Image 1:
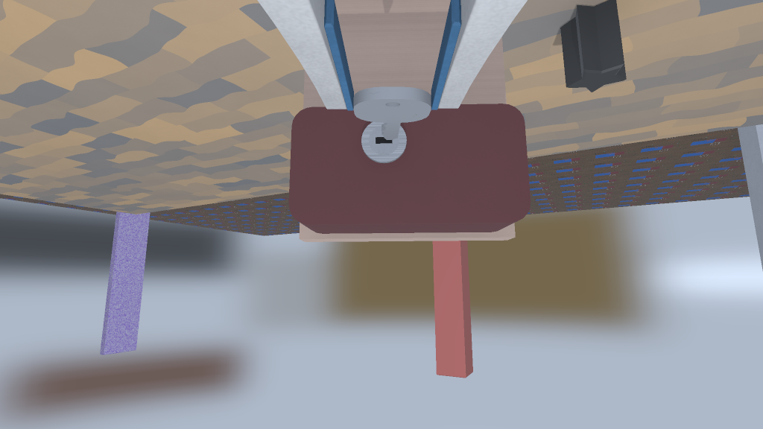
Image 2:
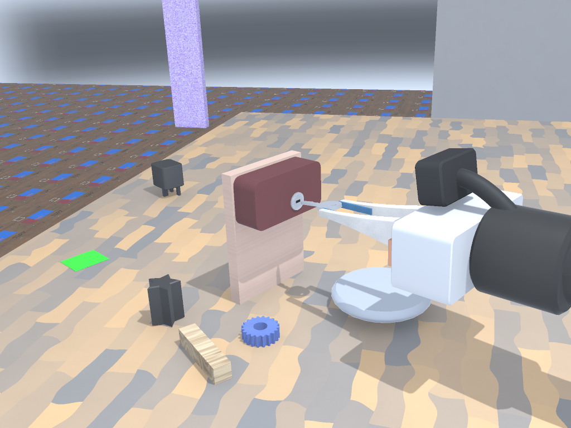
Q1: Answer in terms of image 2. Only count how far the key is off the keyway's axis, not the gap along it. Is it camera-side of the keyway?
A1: Yes.

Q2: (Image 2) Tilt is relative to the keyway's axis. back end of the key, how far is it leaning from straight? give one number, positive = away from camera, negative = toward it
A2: -5.0°

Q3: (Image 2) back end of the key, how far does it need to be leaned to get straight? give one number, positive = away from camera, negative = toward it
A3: +5.0°

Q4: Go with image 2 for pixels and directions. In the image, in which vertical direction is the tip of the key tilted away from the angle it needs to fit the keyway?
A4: Down

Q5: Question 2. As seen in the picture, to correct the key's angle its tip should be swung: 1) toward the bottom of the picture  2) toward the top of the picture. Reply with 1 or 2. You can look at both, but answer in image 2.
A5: 2

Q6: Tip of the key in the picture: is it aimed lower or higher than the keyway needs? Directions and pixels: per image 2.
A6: lower
